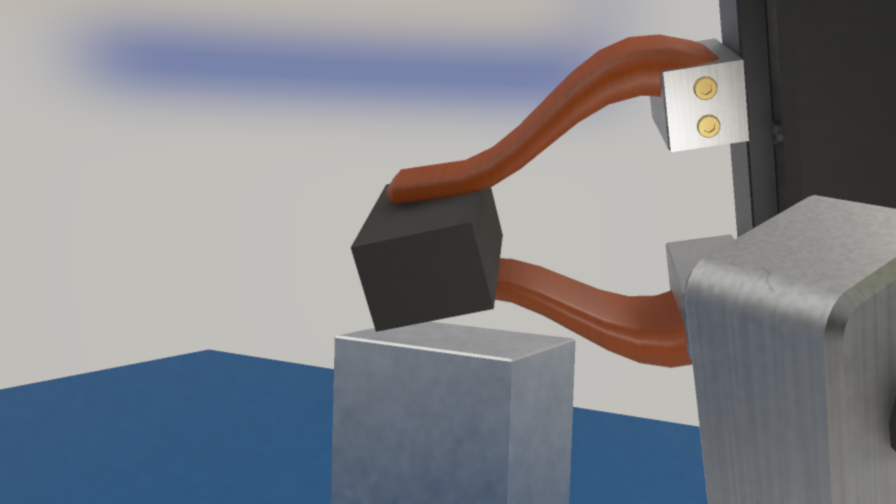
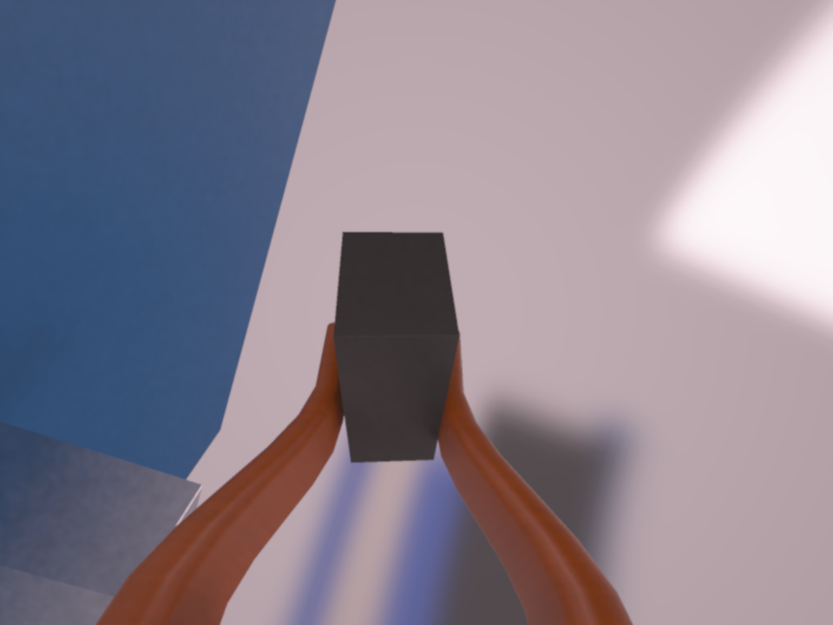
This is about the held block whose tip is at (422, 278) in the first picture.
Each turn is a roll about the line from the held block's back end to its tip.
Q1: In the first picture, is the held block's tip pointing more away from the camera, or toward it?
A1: Toward
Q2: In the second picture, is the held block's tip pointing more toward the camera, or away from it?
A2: Toward
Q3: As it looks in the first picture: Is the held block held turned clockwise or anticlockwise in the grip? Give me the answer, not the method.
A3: Anticlockwise
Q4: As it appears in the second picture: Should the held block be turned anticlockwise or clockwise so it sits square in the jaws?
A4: Clockwise
